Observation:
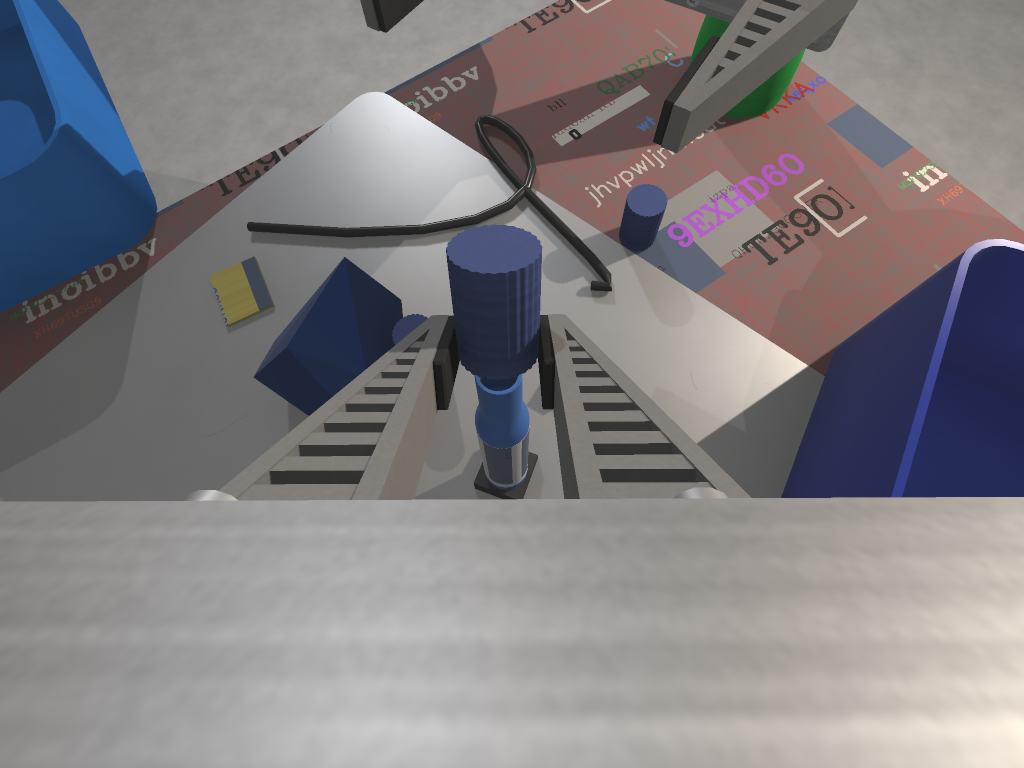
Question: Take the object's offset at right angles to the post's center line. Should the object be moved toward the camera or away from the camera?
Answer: away from the camera
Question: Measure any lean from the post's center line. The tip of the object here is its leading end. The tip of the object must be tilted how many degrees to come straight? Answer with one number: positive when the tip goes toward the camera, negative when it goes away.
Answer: -18°
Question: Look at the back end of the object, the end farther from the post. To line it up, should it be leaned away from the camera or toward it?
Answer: Toward it
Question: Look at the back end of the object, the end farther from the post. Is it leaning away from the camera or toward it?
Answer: Away
